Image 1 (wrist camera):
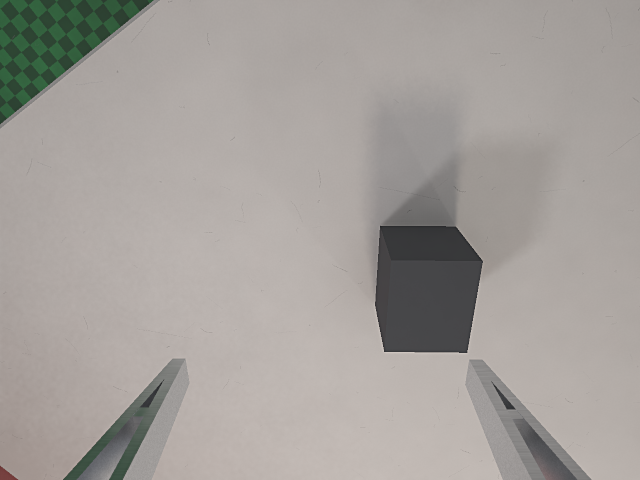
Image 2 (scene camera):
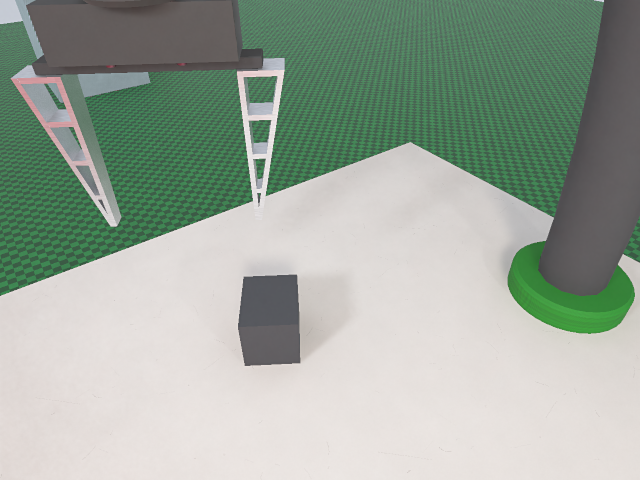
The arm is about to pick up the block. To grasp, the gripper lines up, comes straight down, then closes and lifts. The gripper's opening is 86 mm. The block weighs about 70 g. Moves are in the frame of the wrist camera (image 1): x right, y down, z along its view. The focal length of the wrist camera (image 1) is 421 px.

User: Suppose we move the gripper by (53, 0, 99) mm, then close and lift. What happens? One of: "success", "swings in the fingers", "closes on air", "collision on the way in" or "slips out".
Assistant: success

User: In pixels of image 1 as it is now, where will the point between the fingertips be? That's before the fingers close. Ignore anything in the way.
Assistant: (422, 314)

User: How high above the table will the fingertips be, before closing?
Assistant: 9 mm

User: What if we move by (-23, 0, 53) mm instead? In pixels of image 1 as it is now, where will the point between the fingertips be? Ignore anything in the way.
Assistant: (272, 333)

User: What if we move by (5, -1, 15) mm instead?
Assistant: (339, 356)

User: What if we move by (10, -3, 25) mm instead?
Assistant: (352, 340)

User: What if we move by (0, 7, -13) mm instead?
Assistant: (327, 410)

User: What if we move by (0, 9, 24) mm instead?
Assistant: (325, 375)

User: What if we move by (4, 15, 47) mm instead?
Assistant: (335, 371)

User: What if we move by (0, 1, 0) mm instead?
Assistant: (326, 373)
